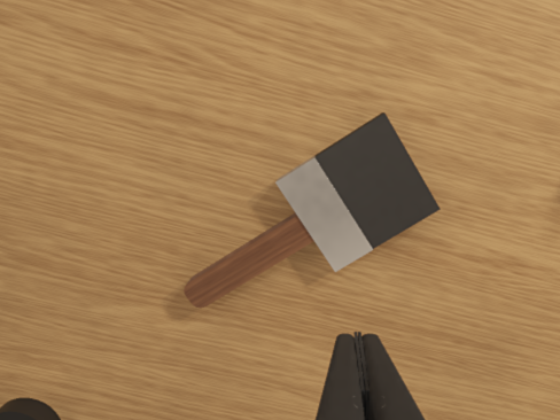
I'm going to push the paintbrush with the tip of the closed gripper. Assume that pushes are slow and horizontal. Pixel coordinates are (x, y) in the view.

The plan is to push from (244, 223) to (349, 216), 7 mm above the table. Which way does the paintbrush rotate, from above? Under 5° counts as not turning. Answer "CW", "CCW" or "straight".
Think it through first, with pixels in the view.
In the view, it goes mostly right.
The center of mass is at (322, 215).
The push's line passes through the center of mass.
Pushing right, through the center of mass, slides it with almost no turn.
Answer: straight
